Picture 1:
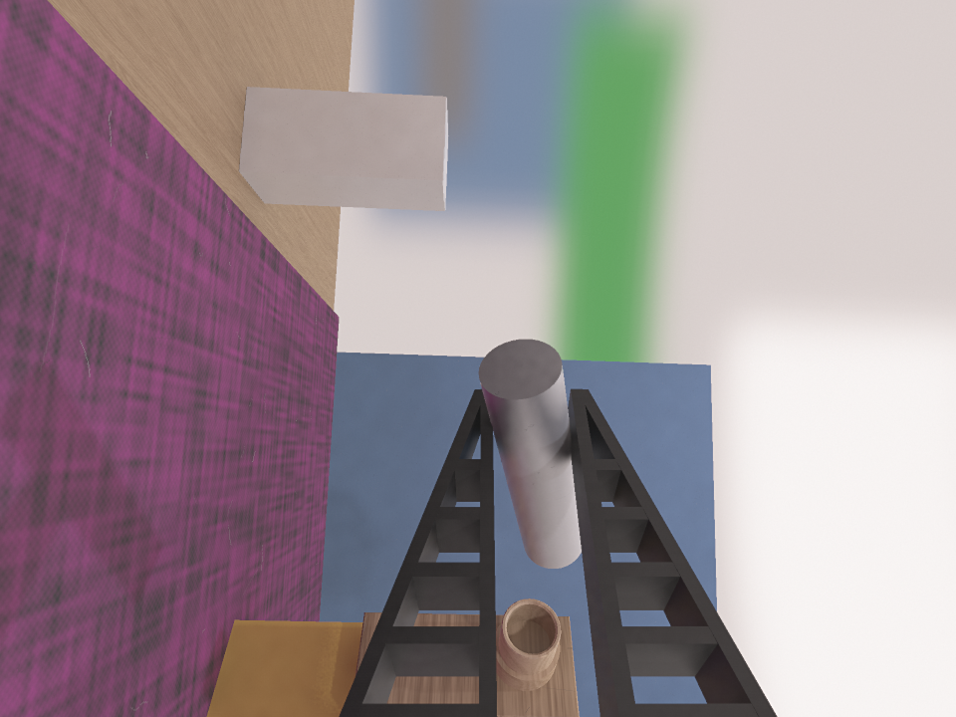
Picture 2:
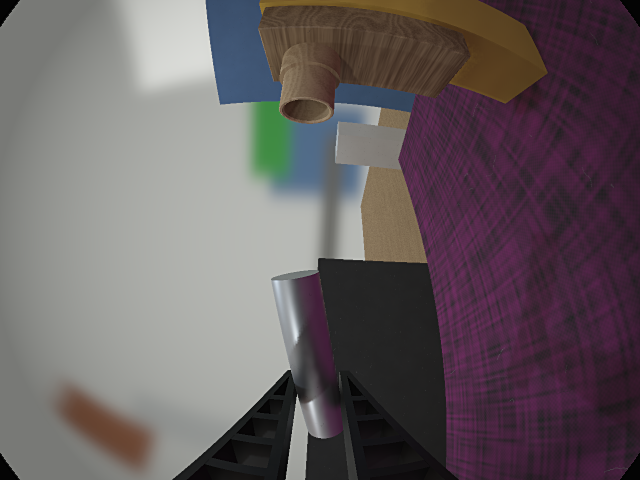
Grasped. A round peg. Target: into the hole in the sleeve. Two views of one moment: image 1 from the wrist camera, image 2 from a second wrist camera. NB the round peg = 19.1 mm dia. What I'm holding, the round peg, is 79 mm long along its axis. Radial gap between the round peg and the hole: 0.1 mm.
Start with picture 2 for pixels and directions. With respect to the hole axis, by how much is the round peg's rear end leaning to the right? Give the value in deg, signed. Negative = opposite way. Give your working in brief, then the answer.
Tip at (294, 275)
50 mm back along its center line: (316, 382)
If it were straight, that would be at (291, 382)
The difference has a component of 24.9 px to the right
At about 2.25 px/mm, that's 24.9 / 2.25 = 11.1 mm
Its rear end leans asin(11.1 / 50) = 13° that way, so its tip points to the left
Answer: 13
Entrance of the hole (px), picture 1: (531, 627)
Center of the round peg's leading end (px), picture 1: (553, 540)
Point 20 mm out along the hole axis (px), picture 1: (536, 605)
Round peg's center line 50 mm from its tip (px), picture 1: (534, 444)
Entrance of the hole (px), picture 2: (306, 112)
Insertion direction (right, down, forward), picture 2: [0.06, -1.00, -0.01]
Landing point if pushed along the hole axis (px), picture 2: (306, 112)
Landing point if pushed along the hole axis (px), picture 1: (531, 627)
